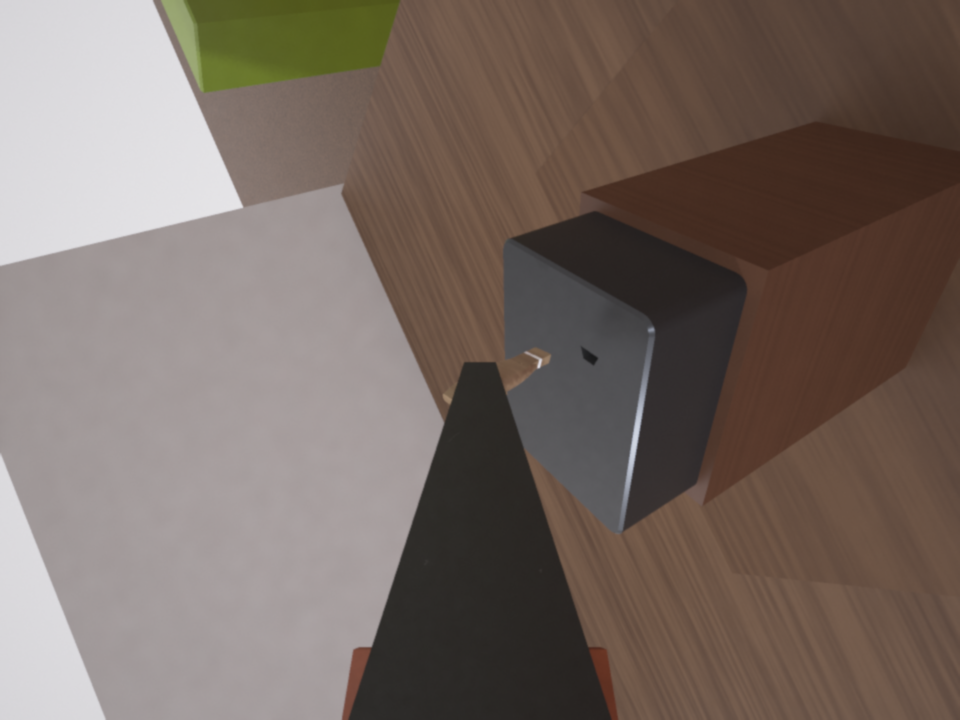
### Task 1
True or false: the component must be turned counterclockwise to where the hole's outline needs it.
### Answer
False
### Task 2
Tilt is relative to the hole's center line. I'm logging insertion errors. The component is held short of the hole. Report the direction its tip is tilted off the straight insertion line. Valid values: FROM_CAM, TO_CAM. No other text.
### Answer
FROM_CAM
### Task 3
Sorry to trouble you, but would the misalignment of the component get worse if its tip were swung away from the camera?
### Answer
Yes
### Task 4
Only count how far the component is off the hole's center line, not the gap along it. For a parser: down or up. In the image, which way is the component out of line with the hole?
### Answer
up
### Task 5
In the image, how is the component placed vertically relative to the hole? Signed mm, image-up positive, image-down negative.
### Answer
+4.9 mm
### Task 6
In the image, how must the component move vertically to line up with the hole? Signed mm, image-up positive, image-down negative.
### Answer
-4.9 mm
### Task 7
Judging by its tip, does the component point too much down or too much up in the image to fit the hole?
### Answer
up
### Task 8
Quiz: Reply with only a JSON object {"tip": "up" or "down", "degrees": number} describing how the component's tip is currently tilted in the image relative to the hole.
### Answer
{"tip": "up", "degrees": 2}
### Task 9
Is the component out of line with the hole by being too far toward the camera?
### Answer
No
